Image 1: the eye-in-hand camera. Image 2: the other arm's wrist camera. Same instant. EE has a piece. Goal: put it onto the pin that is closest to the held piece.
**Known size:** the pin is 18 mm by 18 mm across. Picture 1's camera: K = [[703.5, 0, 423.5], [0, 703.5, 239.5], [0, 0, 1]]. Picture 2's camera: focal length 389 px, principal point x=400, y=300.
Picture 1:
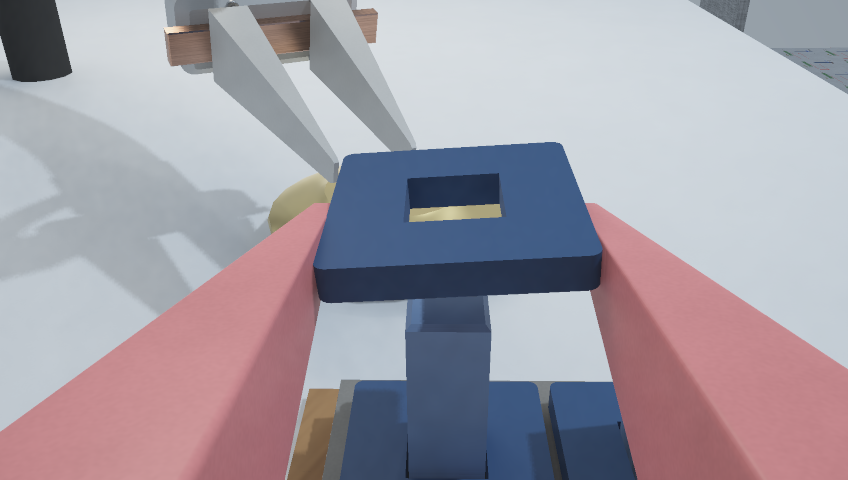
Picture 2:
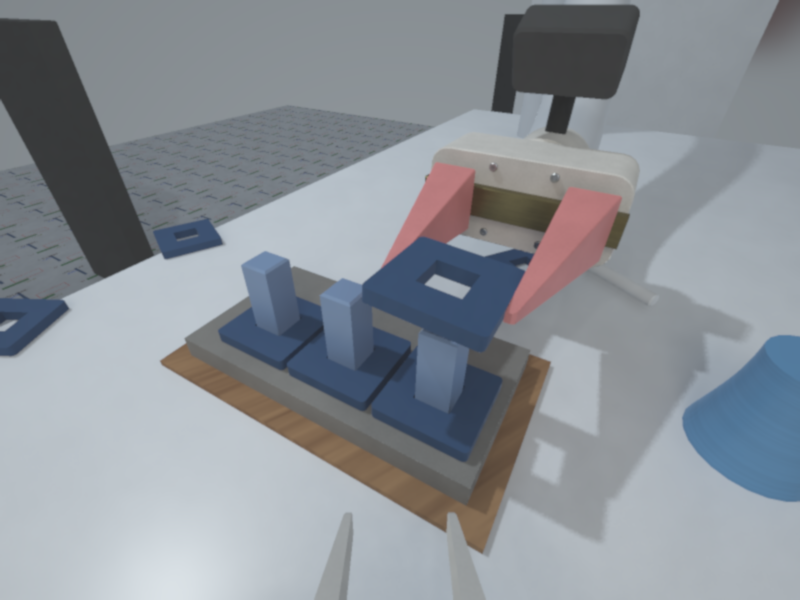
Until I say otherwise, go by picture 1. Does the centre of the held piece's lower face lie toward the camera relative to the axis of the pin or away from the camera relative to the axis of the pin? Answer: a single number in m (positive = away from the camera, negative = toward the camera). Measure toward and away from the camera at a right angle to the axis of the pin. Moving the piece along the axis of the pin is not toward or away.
0.0011
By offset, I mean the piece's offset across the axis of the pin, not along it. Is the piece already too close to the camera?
No
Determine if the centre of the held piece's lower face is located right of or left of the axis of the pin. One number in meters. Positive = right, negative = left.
0.0015
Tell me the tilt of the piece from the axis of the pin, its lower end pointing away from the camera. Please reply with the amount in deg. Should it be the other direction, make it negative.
2
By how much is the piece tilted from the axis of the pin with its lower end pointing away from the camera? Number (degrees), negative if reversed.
2
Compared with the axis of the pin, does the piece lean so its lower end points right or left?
Right
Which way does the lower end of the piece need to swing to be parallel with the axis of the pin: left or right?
Left
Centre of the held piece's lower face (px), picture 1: x=455, y=228
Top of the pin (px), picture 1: x=447, y=303
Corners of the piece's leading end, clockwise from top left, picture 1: x=348, y=182, x=560, y=170, x=602, y=291, x=316, y=304
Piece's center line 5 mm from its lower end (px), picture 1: x=454, y=206
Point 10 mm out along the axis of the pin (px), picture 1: x=448, y=263
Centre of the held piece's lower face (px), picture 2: x=445, y=293
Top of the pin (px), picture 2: x=446, y=326
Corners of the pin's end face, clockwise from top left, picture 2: x=438, y=311, x=470, y=322, x=456, y=343, x=422, y=330
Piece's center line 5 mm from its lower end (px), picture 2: x=447, y=283
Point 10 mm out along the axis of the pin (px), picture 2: x=448, y=308
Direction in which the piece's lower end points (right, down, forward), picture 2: [-0.08, 0.80, 0.60]
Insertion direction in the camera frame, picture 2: [-0.01, 0.80, 0.60]
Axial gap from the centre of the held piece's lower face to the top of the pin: 0.0179 m
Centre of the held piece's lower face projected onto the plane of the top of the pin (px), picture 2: x=442, y=326
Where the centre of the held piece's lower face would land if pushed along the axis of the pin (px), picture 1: x=454, y=300
